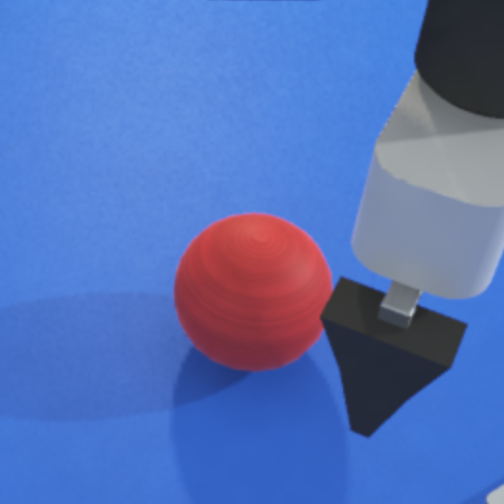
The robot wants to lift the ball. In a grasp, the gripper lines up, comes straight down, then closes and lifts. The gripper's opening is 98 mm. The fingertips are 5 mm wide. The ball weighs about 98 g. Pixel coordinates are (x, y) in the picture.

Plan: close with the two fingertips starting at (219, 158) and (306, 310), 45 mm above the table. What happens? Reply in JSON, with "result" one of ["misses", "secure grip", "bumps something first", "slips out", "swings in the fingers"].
{"result": "bumps something first"}
